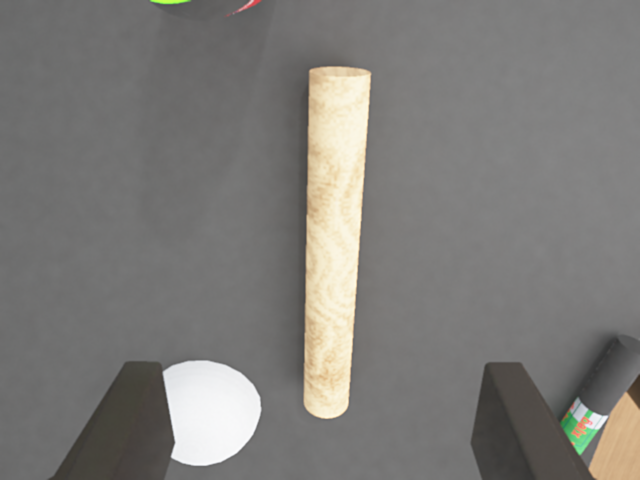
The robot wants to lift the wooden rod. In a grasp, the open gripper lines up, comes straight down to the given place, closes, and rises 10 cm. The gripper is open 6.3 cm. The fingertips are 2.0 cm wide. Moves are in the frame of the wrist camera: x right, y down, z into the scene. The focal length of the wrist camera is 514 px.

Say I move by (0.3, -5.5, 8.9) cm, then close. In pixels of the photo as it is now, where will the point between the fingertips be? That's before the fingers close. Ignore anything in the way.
(330, 184)

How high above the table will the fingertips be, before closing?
2.7 cm

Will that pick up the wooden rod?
No.

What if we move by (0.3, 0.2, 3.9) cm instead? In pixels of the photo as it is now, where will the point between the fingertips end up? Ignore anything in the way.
(334, 368)

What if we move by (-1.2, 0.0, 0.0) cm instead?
(266, 404)

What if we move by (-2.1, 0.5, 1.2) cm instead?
(232, 410)

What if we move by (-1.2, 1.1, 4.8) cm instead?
(282, 389)

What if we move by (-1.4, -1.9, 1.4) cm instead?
(263, 305)

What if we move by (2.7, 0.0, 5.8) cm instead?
(406, 346)
